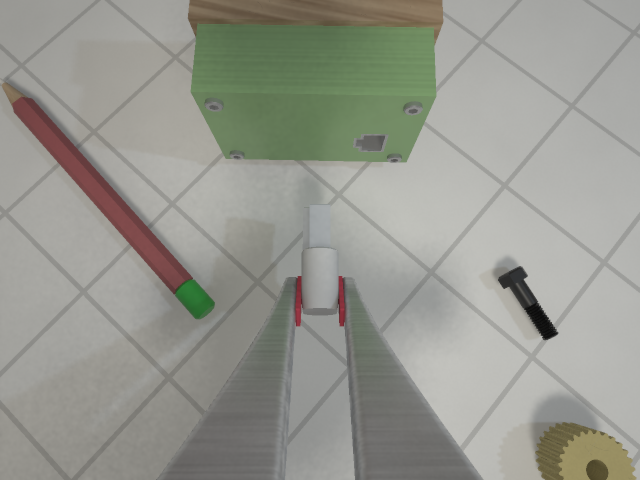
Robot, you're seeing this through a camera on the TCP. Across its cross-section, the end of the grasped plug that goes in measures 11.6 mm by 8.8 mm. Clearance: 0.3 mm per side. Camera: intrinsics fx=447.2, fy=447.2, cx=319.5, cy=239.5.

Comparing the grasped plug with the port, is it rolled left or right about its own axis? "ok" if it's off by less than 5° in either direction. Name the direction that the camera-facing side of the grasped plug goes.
ok
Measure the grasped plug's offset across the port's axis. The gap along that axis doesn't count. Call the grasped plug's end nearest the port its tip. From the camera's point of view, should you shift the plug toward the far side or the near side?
The far side
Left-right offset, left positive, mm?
17.7 mm
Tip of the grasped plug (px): (319, 210)
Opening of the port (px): (372, 143)
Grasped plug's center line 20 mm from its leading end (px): (319, 268)
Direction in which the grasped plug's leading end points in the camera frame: [0.00, -0.96, 0.29]
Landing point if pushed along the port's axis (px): (321, 139)
